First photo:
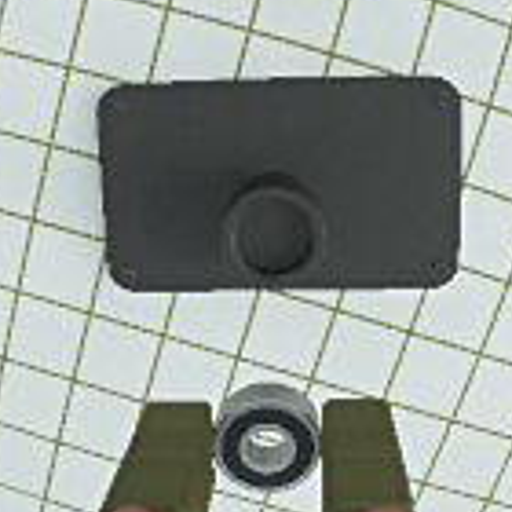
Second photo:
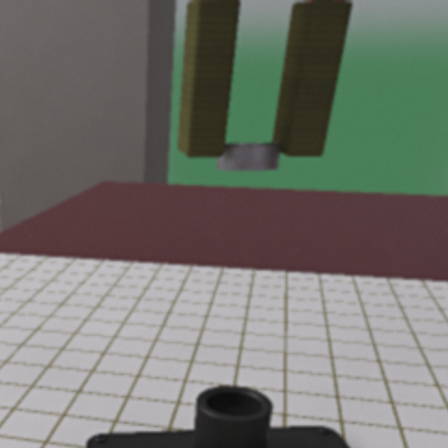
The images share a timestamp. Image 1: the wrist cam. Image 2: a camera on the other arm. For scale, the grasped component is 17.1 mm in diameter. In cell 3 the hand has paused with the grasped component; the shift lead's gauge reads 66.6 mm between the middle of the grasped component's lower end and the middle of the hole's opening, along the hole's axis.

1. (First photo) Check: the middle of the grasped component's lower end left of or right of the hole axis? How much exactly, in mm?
right, 1.2 mm

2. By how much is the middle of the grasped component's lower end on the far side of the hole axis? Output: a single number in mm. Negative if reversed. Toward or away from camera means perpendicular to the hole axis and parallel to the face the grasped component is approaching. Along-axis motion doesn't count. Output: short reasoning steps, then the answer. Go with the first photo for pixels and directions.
The first photo: leading end at (268, 429), hole at (273, 240)
The second photo: leading end at (247, 168), hole at (234, 401)
Let g be the gap along the axis, d the offset away from the first photo's camera, and s the offset to the right in the first photo
s ≈ 1.2 mm
In the first photo it looks 30.2 mm out along the axis: 0.24 g + 0.97 d - 0.01 s = 30.2
In the second photo it looks 65.6 mm out along the axis: 0.89 g + 0.44 d - 0.1 s = 65.6
Solving: g = 66.6 mm, d = 14.7 mm
Answer: 14.7

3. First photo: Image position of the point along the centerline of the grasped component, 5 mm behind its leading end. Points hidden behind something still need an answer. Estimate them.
(267, 445)

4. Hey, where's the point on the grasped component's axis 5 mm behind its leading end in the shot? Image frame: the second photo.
(249, 148)

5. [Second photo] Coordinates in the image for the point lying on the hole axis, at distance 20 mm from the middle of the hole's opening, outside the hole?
(241, 343)

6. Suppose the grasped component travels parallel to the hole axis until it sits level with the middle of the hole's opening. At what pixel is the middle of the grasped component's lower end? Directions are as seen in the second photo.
(223, 381)

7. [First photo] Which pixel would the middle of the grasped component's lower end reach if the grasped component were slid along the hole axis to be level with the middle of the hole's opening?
(275, 300)
